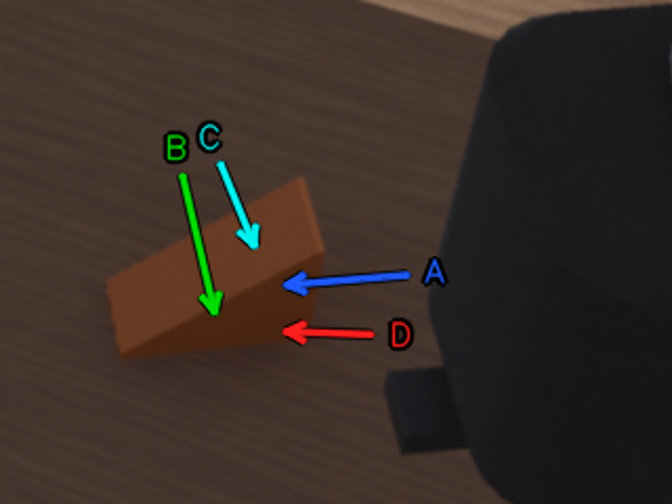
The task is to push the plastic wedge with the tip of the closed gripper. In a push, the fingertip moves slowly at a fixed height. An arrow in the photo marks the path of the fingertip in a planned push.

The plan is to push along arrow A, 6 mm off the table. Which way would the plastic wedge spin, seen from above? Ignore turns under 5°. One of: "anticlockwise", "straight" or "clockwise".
straight
